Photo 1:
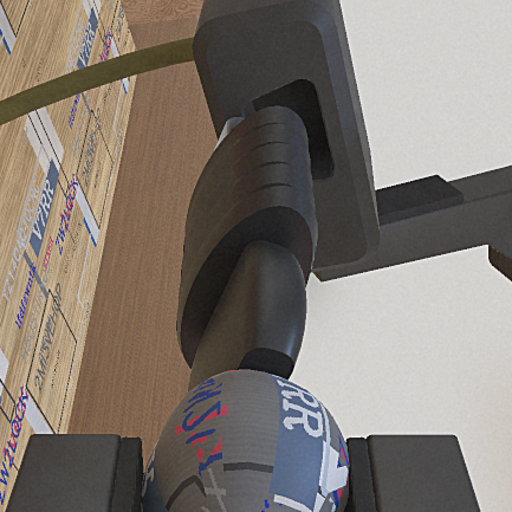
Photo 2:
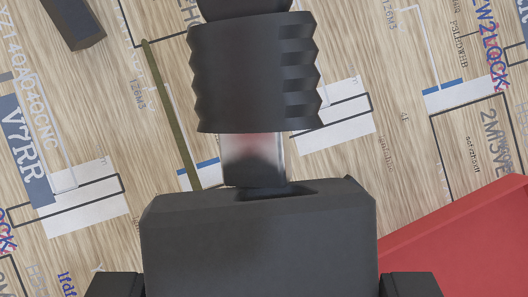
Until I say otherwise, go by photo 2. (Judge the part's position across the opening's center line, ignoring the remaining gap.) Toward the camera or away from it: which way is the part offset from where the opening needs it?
Away
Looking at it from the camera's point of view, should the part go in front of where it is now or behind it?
front
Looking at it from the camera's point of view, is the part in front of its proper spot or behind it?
behind
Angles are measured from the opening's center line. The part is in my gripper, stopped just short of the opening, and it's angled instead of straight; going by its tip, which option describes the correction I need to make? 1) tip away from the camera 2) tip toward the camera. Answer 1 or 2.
2
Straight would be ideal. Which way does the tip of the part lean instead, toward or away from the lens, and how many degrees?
Away from the lens, 3°
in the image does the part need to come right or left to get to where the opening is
right
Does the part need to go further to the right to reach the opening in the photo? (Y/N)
Y
